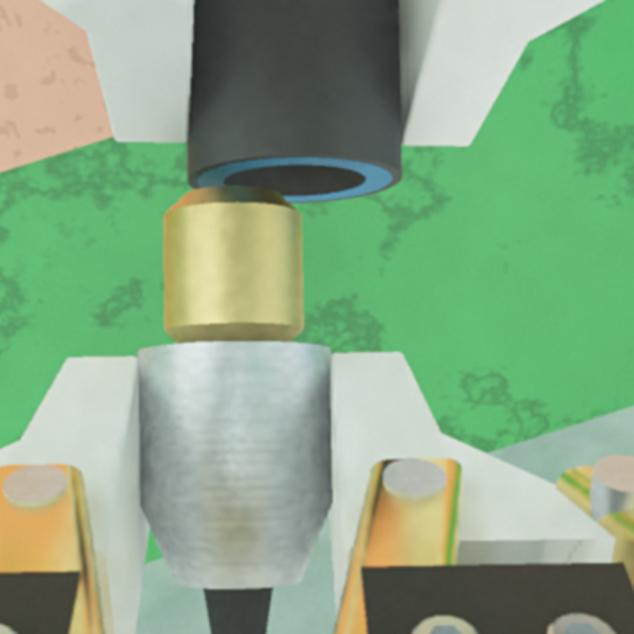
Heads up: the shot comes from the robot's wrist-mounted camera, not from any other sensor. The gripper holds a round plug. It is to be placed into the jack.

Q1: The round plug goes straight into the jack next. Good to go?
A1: Not yet. Shift the round plug 5.7 mm to the right and 1.3 mm away from the viewer. Then slide it straight in.
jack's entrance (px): (294, 180)
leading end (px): (232, 196)
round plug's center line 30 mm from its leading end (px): (237, 529)
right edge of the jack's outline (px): (365, 179)
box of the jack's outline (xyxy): [223, 163, 366, 196]
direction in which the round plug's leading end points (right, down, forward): [-0.02, -1.00, 0.05]
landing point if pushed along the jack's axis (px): (232, 178)
